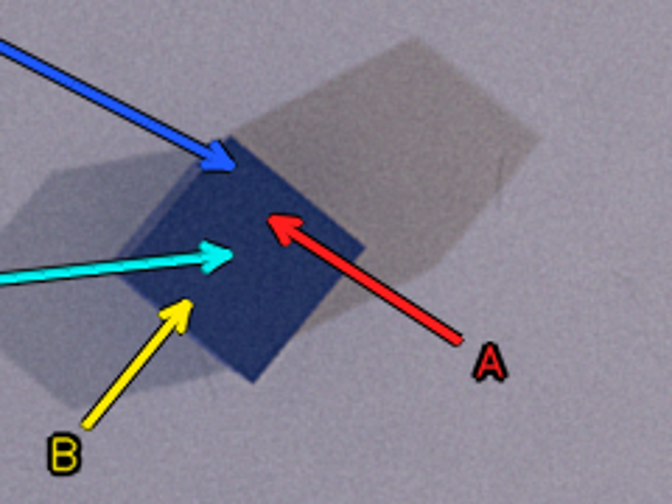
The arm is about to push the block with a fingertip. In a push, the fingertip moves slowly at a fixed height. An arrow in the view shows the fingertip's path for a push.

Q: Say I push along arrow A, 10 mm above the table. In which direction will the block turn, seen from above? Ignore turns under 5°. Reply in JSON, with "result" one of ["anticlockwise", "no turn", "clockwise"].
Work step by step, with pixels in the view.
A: The push goes from (457, 340) to (273, 219).
In the view, it goes mostly left.
The center of mass is at (229, 257).
The push's line passes above the center of mass.
Pushing left, above the center of mass, turns it counterclockwise.
Answer: {"result": "anticlockwise"}
